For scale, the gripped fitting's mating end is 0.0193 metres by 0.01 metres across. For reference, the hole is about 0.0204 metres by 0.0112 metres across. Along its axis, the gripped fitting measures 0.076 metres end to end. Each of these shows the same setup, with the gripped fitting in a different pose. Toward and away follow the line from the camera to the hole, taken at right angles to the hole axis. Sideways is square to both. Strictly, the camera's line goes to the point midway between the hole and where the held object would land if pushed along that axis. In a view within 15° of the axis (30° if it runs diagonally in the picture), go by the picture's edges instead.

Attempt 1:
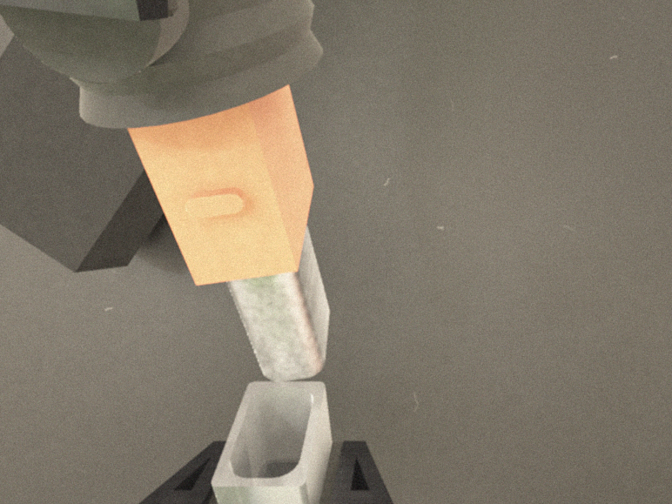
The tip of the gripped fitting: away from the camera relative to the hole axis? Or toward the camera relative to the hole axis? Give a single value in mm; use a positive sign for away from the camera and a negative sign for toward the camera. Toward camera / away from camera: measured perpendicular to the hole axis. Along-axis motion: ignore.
+6.5

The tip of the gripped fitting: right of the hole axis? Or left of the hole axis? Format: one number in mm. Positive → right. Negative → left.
+6.5

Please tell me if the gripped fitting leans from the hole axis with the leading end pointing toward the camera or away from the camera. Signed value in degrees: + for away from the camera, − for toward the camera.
+1

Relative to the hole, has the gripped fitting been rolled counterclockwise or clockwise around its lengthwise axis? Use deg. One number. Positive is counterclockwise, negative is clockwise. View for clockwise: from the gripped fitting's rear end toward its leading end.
+4
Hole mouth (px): [273, 428]
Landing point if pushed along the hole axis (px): [307, 395]
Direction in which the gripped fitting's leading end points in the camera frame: [0.12, 0.79, 0.60]
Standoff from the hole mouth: 12.0 mm

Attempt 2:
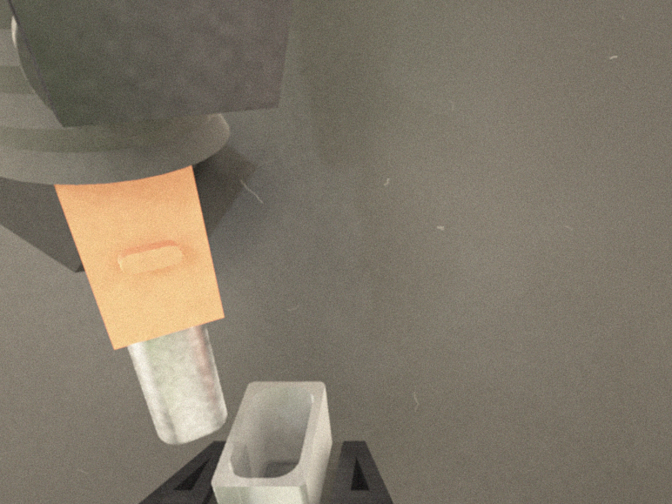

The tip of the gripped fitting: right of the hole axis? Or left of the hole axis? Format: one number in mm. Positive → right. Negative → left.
-12.3

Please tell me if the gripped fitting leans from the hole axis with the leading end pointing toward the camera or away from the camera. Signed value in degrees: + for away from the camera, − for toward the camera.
-1

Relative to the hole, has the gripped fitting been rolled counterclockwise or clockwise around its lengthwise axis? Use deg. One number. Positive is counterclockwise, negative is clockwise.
+33
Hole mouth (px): [273, 428]
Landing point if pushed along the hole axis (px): [193, 430]
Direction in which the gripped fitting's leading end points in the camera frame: [-0.02, 0.84, 0.55]
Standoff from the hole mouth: 6.4 mm

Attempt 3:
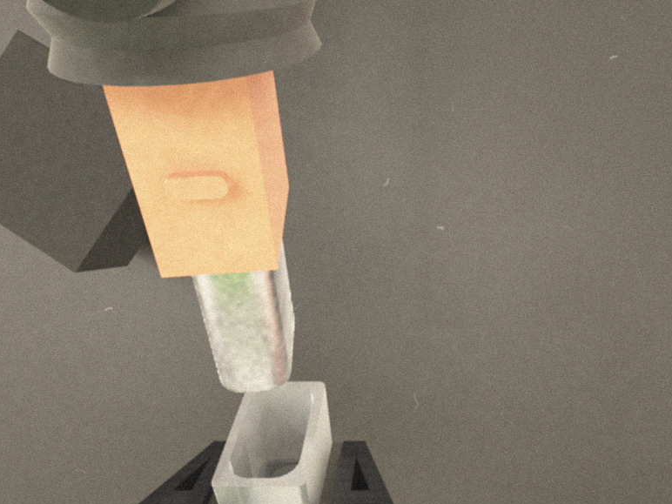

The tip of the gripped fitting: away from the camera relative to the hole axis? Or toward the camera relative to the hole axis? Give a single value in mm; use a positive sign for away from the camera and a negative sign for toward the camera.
+2.1

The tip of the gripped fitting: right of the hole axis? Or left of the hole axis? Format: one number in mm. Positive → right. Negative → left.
+0.5

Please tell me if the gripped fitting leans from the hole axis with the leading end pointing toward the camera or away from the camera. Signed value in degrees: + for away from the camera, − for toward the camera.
0

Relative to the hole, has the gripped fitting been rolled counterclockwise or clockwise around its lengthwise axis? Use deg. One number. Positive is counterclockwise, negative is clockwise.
+8
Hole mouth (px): [273, 428]
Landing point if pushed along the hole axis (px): [275, 419]
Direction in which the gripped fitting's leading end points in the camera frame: [0.00, 0.83, 0.56]
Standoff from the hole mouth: 14.8 mm

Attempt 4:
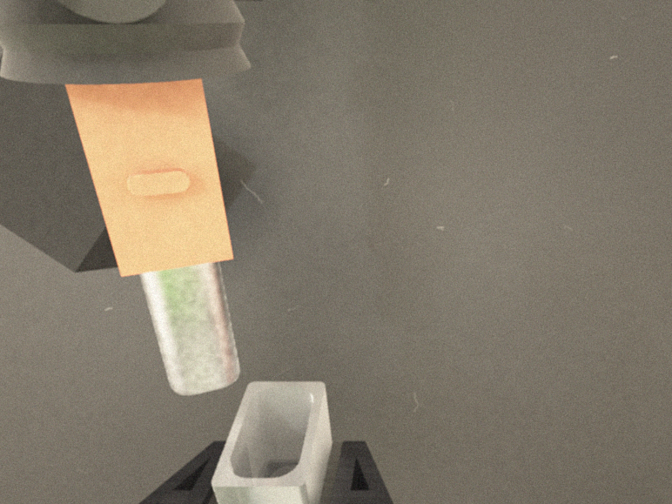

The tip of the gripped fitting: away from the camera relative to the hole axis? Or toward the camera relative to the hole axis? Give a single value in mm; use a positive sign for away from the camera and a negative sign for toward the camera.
+7.4

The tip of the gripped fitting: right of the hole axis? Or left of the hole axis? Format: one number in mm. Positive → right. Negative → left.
-8.2

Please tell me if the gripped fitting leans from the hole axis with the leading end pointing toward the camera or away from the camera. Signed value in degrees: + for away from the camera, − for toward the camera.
-5

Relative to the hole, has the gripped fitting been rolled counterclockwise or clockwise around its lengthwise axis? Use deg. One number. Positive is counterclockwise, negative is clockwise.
+24
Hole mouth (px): [273, 428]
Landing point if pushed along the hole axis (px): [218, 413]
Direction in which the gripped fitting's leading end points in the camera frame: [0.00, 0.87, 0.49]
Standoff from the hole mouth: 12.1 mm

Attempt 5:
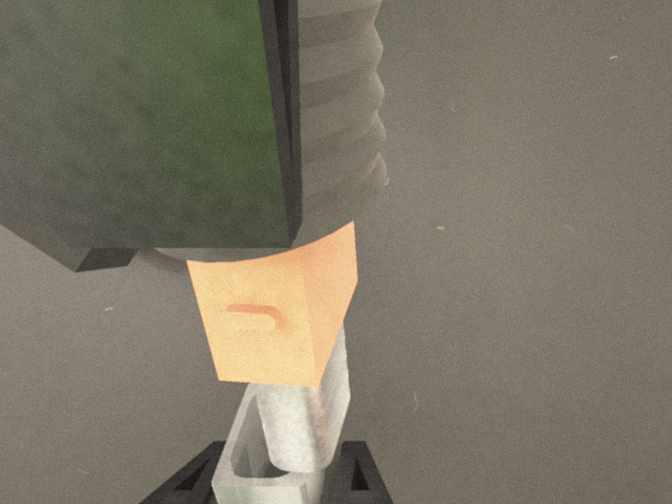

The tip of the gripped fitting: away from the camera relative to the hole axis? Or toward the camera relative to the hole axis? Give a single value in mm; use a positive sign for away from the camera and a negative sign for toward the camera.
-2.0

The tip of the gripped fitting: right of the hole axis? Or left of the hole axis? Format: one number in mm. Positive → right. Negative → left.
+6.3

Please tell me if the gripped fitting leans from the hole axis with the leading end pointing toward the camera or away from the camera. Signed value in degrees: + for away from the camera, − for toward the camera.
0

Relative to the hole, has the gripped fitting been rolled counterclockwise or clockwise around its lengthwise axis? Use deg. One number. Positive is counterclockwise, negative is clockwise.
-6

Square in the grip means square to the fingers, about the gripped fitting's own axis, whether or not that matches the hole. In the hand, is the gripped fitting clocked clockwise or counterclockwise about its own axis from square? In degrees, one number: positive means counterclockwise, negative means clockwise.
-6
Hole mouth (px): [273, 428]
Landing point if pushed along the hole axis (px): [313, 428]
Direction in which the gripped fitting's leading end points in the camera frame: [0.00, 0.83, 0.56]
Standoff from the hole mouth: 0.2 mm

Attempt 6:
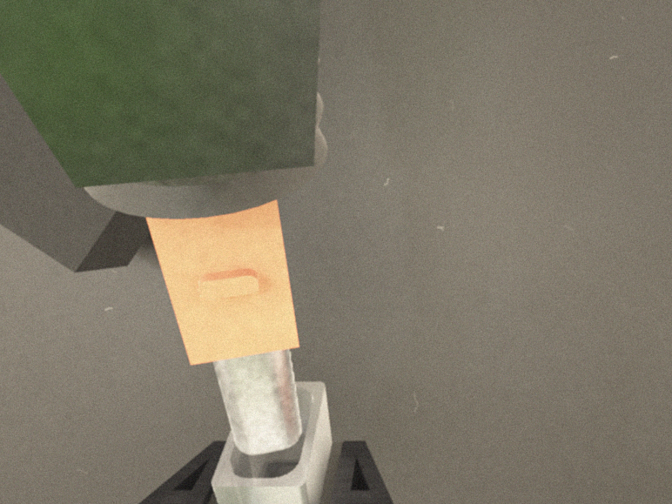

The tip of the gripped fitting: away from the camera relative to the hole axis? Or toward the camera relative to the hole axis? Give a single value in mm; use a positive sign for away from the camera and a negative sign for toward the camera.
+0.2

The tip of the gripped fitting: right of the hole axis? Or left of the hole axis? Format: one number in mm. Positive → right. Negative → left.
-0.4

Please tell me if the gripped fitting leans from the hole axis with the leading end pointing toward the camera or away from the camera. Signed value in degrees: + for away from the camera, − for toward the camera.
0

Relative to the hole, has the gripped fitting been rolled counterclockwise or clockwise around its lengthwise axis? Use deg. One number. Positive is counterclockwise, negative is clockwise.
+16
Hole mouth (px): [273, 428]
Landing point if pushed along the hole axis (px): [271, 428]
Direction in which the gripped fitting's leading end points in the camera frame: [0.00, 0.83, 0.56]
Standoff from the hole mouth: 4.2 mm

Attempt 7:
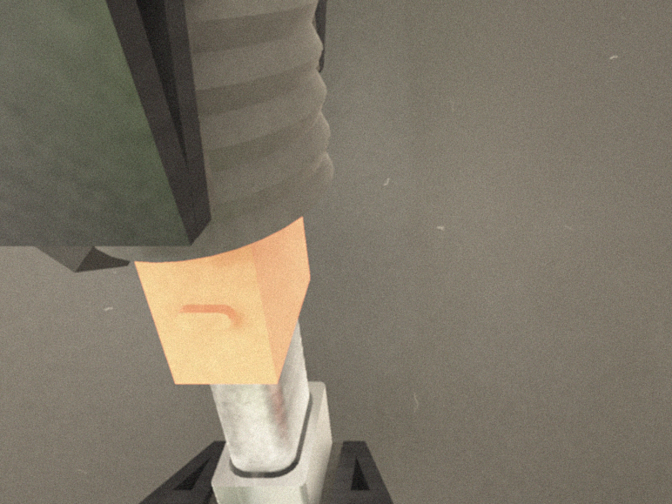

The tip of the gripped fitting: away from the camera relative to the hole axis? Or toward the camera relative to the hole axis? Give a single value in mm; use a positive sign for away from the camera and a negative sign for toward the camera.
0.0

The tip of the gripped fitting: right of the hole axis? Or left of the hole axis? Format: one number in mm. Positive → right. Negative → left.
0.0

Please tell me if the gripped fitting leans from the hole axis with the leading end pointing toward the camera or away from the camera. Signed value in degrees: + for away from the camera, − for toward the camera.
0

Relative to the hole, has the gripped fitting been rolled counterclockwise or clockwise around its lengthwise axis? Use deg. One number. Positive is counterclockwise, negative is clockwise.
0

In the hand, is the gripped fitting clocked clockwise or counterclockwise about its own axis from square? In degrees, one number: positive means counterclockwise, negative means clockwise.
0
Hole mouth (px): [273, 428]
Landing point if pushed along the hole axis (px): [273, 428]
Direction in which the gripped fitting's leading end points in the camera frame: [0.00, 0.83, 0.56]
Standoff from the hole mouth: 0.1 mm

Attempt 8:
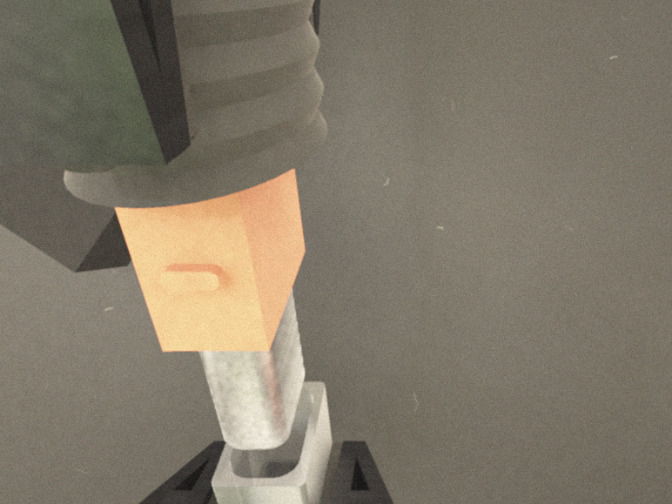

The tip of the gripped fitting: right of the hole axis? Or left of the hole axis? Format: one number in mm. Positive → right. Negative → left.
-0.2

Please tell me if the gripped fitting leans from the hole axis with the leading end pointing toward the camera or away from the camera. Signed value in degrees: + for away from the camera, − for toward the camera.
0

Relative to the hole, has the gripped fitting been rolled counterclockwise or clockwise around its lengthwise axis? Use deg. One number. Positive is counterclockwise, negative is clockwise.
0
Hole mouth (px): [273, 428]
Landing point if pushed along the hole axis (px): [272, 428]
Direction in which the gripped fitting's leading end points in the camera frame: [0.00, 0.83, 0.56]
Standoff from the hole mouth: 5.2 mm
